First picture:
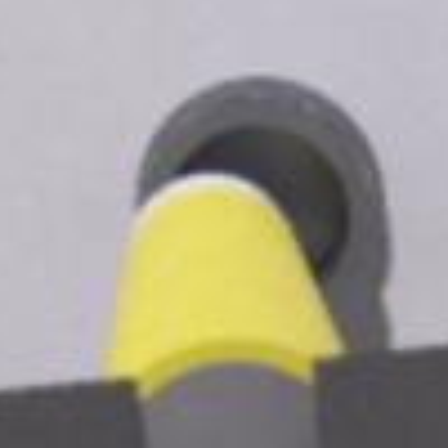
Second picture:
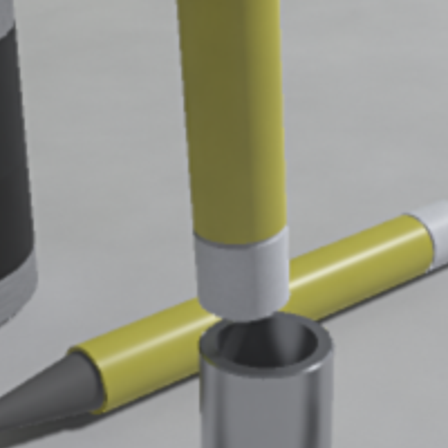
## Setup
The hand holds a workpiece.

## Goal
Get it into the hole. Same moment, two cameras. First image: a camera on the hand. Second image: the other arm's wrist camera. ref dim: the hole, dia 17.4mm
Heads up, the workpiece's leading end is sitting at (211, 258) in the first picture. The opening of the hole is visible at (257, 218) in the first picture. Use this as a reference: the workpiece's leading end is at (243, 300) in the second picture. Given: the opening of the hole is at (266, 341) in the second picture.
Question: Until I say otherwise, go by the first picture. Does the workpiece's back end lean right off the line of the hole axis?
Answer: Yes

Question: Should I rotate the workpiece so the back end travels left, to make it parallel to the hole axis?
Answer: Yes

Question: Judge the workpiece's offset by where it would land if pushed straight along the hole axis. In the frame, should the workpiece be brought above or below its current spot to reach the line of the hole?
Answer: Above

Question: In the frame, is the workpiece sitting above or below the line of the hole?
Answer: Below

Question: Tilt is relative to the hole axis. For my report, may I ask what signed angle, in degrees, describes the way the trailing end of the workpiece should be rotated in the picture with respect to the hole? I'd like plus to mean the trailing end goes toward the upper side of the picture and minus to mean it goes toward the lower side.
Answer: +2.3°

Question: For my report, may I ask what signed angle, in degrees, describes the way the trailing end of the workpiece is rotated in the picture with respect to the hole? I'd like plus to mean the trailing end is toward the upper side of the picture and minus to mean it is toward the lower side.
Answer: -2.3°
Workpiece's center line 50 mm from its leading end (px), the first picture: (219, 330)
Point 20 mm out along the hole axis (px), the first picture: (255, 230)
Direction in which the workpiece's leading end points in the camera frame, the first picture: [0.06, 0.09, 0.99]
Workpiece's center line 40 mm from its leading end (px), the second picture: (231, 74)
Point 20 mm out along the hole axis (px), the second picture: (265, 232)
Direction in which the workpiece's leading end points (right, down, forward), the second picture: [0.06, 0.85, 0.52]
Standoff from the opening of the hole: 5.7 mm
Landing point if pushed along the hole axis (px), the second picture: (244, 330)
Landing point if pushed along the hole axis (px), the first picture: (212, 254)
